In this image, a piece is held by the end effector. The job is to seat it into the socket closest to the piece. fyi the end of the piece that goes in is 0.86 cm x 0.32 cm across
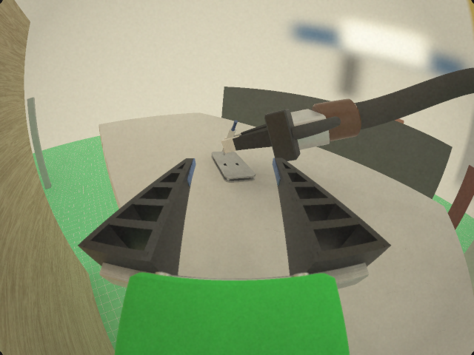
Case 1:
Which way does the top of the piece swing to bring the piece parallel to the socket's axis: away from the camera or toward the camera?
away
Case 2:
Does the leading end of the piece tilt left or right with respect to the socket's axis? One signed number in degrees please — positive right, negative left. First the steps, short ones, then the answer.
Leading end at [224, 154]
50 mm back along its center line: [234, 125]
If it were straight, that would be at [226, 122]
The difference has a component of 7.9 px right
At about 0.69 px/mm, that's 7.9 / 0.69 = 11.4 mm
Its top leans asin(11.4 / 50) = 13° that way, so its leading end points left
=> -13
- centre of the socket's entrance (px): [225, 164]
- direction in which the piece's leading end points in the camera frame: [-0.33, 0.74, 0.59]
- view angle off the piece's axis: 59 degrees
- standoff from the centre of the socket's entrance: 17.8 mm
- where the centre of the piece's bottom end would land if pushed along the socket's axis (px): [223, 164]
